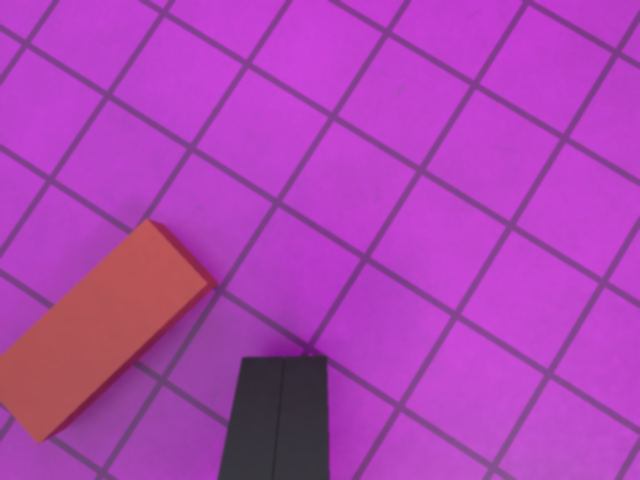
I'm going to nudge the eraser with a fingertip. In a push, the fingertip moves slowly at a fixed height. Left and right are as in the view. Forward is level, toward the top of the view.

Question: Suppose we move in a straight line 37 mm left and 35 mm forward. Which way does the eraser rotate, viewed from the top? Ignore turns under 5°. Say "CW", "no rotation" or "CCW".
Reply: CCW

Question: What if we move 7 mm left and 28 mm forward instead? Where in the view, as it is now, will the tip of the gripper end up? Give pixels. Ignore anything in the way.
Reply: [257, 258]

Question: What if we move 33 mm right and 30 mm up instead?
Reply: [481, 427]

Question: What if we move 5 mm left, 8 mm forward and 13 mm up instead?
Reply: [257, 358]

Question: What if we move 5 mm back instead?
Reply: [287, 409]
